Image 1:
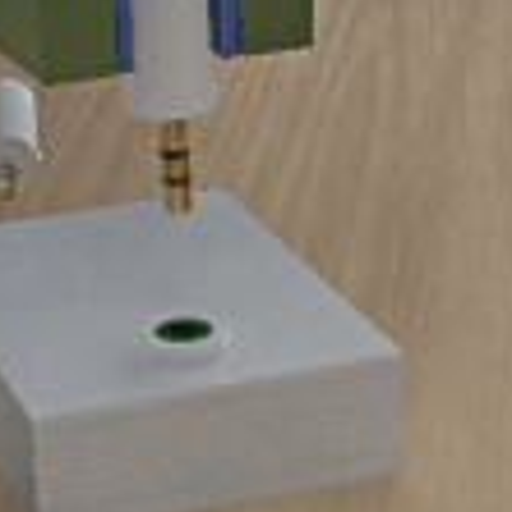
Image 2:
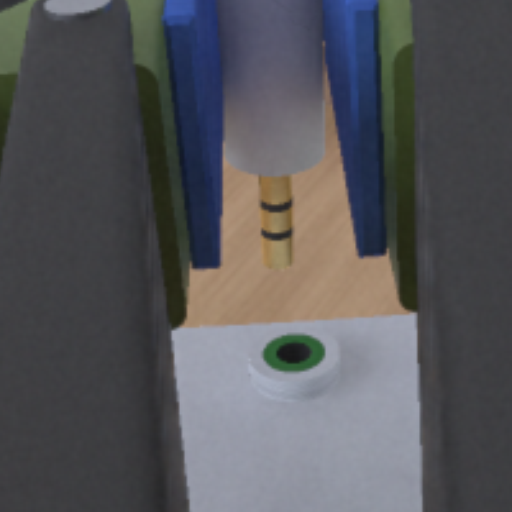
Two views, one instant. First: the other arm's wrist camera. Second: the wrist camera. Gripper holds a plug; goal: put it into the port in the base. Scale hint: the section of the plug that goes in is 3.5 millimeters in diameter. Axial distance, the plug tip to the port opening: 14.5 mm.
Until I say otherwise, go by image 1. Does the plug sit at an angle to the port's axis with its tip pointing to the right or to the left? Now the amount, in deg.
2.1 degrees right
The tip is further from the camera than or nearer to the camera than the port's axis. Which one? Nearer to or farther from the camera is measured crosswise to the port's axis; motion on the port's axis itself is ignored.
further
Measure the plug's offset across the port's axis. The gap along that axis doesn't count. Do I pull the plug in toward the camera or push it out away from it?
Pull it in toward the camera, 3 mm.
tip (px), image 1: (179, 212)
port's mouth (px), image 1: (183, 330)
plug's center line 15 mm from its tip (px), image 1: (170, 97)
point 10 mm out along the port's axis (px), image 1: (180, 255)
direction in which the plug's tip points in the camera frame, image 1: [0.10, 0.92, 0.38]
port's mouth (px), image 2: (294, 353)
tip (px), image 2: (278, 264)
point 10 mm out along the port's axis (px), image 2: (289, 283)
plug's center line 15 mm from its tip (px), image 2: (274, 143)
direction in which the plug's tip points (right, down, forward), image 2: [0.05, 0.90, 0.44]
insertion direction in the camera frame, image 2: [0.09, 0.89, 0.44]
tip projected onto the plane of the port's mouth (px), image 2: (286, 367)
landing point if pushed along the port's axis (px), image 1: (184, 320)
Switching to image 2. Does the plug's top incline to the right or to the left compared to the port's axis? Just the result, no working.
right
